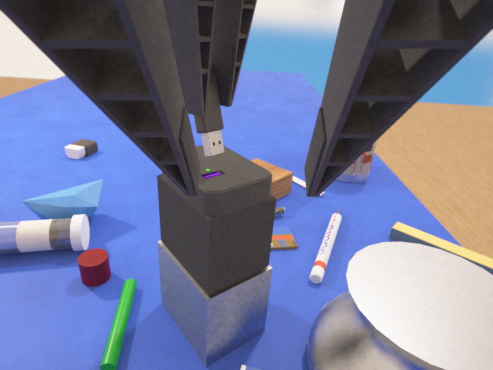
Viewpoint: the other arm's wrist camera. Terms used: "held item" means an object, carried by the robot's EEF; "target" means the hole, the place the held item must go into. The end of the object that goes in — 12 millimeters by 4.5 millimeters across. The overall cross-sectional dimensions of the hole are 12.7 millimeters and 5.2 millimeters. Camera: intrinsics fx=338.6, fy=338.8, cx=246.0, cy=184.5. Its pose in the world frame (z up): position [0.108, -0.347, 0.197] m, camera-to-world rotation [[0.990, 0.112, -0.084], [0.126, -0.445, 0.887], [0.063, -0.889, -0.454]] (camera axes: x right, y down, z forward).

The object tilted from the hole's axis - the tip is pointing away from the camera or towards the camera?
towards
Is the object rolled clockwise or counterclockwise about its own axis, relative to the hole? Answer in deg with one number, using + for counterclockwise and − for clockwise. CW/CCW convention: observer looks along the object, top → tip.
24
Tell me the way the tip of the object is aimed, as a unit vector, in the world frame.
[0.24, -0.24, -0.94]
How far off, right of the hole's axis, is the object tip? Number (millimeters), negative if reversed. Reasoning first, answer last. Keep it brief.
Tip at (215, 154), hole at (213, 174)
Gap along the axis ≈ 10.6 mm
Pushed straight in, it lands at (214, 173)
Its miss has a component of 1.3 px right
Scale that way ≈ 1.91 px/mm
Offset = 1.3 / 1.91 = 0.7 mm
So: 0.7
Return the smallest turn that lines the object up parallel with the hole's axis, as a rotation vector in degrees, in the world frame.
[14, 14, 0]
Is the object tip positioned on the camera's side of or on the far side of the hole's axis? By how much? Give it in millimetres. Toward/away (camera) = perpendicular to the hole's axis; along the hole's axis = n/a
1.3 mm to the far side
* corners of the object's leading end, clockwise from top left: (204, 157), (217, 153), (224, 152), (212, 156)
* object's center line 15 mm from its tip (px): (209, 125)
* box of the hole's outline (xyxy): [200, 170, 226, 178]
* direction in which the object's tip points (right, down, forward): [0.15, 0.97, 0.19]
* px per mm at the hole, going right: 1.9
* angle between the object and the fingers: 22 degrees
